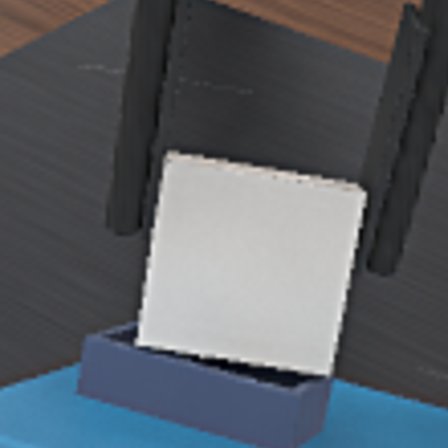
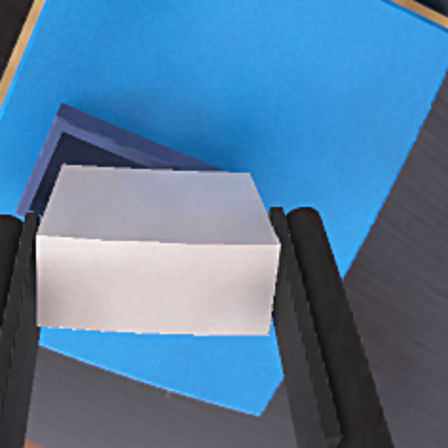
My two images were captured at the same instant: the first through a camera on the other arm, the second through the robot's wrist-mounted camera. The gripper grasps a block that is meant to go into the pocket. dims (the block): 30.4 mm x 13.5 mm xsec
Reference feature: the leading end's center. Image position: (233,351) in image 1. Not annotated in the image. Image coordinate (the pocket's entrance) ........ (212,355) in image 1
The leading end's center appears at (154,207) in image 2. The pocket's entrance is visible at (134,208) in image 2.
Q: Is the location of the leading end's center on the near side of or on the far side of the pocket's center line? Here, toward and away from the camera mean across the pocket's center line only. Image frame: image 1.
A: far side
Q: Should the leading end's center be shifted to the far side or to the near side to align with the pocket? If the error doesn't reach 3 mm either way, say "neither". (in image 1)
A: neither
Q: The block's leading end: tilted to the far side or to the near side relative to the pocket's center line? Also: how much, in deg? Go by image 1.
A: far side, 0.5 degrees
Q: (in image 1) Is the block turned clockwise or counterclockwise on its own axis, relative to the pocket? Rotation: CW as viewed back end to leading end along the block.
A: counterclockwise
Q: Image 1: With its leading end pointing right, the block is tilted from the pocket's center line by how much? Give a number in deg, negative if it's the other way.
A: 1.3
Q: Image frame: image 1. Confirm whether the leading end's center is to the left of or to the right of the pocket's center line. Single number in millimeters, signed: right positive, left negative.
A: 3.1
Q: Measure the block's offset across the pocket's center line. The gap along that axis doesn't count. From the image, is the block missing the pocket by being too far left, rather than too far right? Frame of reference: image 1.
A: No
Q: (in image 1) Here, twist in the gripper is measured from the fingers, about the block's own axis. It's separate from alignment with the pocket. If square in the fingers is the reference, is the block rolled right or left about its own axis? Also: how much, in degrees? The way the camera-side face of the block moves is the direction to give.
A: left, 4.3 degrees
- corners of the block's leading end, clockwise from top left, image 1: (141,326), (323,356), (330,376), (136,345)
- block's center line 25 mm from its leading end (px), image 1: (260,194)
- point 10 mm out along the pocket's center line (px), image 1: (224,294)
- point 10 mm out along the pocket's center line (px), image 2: (134,232)
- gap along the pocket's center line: 1.1 mm
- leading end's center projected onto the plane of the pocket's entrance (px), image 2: (153,205)
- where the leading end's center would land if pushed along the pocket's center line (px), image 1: (231,358)
